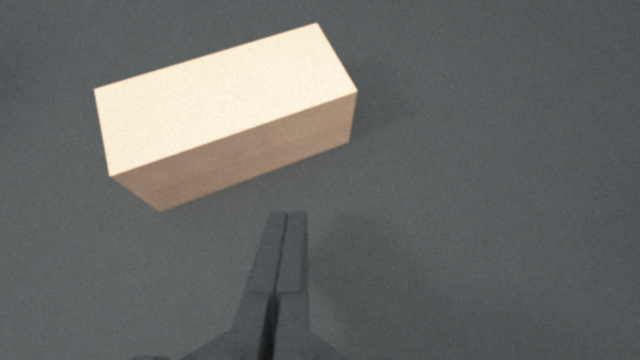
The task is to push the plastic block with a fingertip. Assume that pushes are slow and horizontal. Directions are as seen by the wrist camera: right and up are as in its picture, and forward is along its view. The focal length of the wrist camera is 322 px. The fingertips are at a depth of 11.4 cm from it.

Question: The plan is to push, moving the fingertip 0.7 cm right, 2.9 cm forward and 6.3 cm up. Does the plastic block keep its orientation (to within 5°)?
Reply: No.

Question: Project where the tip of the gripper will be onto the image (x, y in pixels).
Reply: (312, 87)
